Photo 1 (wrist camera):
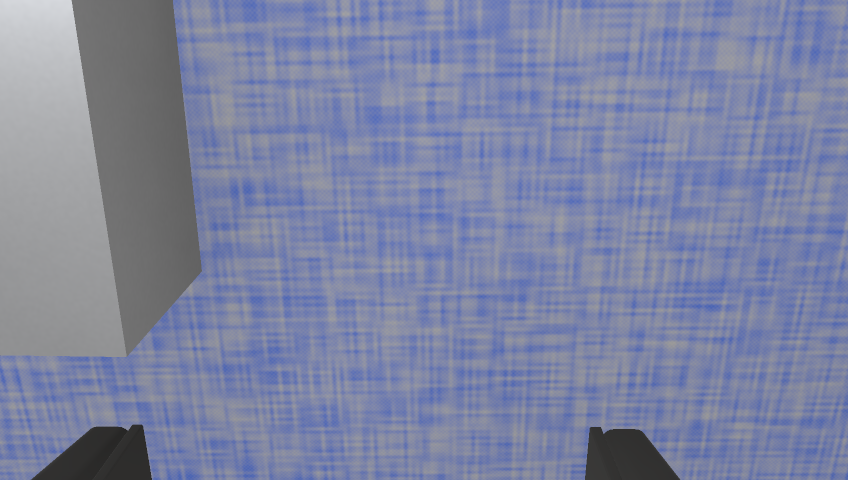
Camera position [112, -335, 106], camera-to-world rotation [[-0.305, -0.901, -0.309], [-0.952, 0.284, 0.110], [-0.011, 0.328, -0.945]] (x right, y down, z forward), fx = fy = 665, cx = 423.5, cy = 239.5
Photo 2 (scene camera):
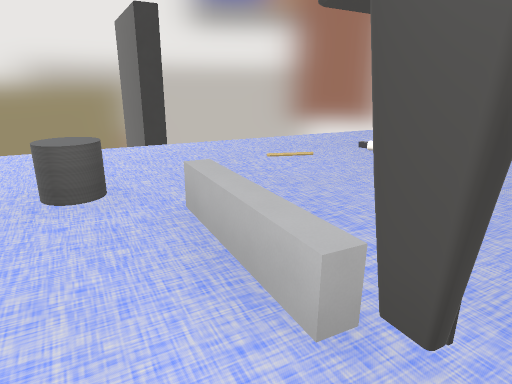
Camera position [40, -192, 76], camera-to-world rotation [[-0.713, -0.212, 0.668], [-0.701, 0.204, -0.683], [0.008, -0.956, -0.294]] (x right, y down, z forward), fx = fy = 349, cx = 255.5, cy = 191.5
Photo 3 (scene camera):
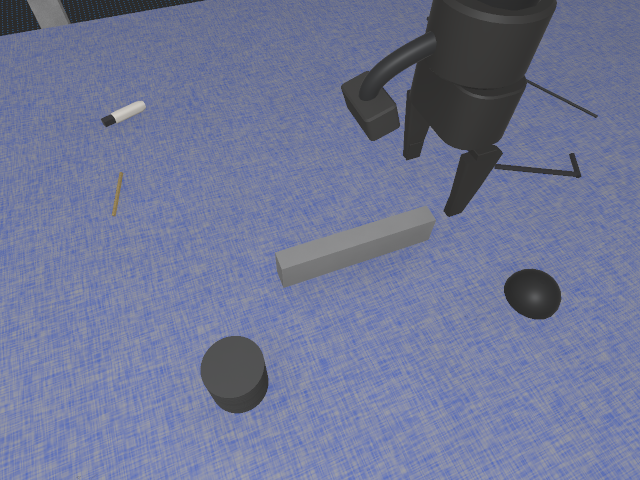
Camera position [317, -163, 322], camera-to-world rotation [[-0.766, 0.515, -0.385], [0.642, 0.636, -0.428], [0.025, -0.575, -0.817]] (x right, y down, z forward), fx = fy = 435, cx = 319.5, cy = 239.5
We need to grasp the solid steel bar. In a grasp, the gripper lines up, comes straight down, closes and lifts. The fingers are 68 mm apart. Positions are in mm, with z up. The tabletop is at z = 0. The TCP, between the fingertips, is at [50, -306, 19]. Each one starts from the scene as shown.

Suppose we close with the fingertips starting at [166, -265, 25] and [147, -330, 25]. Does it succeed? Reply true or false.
true

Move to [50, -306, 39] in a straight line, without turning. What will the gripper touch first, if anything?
Nothing

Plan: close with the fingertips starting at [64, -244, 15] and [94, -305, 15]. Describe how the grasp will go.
A finger catches its edge, and pushes it aside.
